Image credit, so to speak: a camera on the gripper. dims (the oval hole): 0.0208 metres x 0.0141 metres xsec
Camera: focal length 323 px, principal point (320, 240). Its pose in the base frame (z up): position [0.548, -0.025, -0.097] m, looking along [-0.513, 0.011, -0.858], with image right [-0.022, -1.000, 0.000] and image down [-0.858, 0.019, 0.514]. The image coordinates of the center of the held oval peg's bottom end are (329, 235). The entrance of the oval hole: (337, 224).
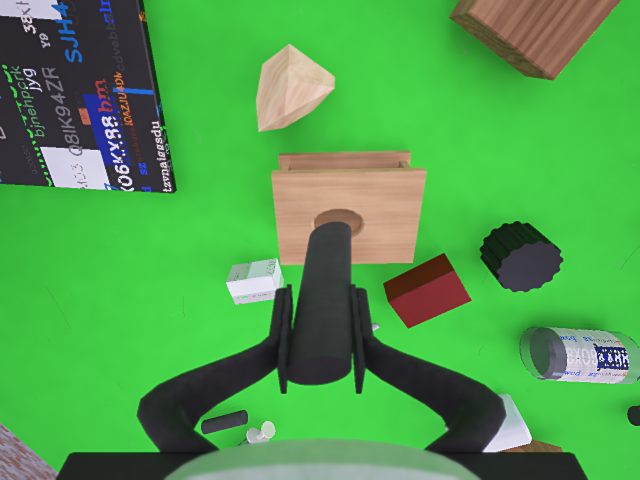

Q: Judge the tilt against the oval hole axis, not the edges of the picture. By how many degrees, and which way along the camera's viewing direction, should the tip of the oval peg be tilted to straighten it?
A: 4° away from the camera
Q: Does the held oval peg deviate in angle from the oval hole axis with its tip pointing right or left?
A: right
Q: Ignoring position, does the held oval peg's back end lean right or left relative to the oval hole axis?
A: left
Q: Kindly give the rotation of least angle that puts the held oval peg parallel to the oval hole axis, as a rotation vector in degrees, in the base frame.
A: [5, 4, 0]
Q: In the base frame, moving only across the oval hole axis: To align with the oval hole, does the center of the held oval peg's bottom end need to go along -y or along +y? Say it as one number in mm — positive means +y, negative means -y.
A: -3.6
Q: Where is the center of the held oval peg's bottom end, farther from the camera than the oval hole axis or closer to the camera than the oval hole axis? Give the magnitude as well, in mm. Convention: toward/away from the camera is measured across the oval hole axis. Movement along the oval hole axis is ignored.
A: farther, 0.1 mm
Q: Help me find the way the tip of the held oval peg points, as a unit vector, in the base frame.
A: [0.07, -0.08, -0.99]
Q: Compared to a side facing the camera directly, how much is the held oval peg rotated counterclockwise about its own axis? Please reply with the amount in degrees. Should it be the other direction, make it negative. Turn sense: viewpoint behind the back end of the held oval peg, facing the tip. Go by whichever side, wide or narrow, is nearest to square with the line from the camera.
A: 30
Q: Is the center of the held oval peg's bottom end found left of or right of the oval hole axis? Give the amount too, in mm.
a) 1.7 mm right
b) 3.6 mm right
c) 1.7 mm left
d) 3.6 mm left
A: d
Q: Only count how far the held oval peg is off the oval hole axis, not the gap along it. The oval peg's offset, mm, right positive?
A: -3.6 mm
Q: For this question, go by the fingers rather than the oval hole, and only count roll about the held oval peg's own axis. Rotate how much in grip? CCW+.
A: -27°
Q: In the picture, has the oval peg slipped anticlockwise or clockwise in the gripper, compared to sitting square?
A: anticlockwise
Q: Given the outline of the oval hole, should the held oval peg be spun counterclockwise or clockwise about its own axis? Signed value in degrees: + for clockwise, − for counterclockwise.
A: 26
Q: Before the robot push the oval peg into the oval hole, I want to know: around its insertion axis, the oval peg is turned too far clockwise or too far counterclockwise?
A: Too far counterclockwise
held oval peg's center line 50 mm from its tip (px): (320, 336)
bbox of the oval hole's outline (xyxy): [313, 209, 362, 239]
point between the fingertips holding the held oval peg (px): (321, 296)
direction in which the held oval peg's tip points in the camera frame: [0.08, -0.57, 0.82]
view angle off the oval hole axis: 28°
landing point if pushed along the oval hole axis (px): (329, 225)
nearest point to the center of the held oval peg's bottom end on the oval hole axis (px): (338, 234)
